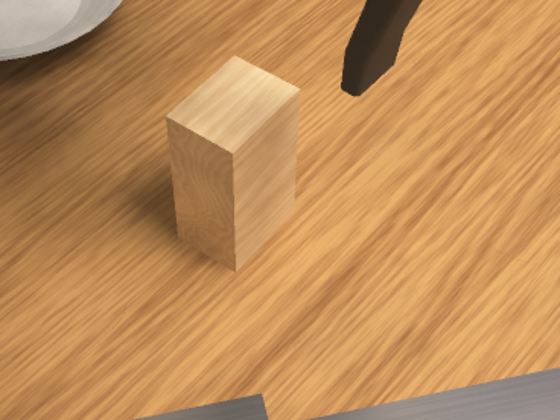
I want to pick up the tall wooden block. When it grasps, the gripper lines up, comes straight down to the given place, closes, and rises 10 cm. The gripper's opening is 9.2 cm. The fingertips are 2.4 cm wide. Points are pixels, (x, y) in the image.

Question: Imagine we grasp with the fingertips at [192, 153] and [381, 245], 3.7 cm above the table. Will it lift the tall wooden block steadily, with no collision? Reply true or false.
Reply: true
